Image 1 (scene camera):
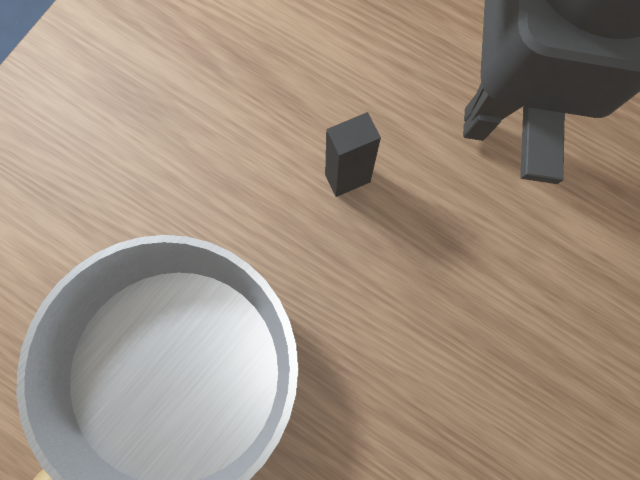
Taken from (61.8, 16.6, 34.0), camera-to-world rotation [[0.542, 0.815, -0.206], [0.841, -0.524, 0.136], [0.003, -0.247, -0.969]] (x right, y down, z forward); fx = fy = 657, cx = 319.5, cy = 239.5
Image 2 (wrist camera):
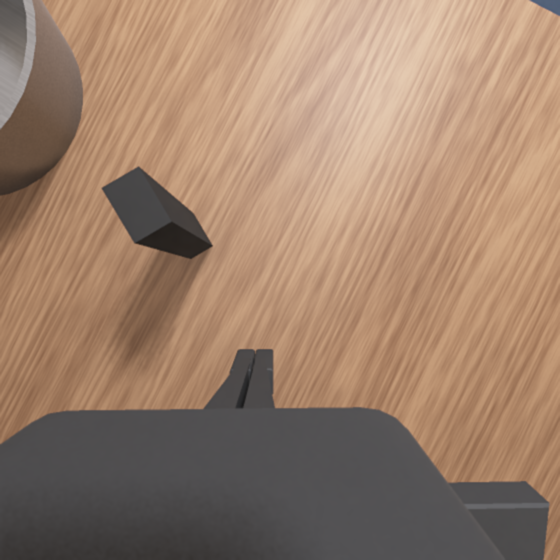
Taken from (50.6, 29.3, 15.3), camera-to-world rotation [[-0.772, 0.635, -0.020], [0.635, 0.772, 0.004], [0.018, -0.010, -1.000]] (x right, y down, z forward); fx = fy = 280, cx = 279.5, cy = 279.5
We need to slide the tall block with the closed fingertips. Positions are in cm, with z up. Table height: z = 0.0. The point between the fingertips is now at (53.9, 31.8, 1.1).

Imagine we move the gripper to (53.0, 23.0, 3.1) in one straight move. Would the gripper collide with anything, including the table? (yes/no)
yes

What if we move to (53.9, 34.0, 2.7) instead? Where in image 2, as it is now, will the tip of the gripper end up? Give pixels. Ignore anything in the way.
(285, 409)

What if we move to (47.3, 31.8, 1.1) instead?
(355, 277)
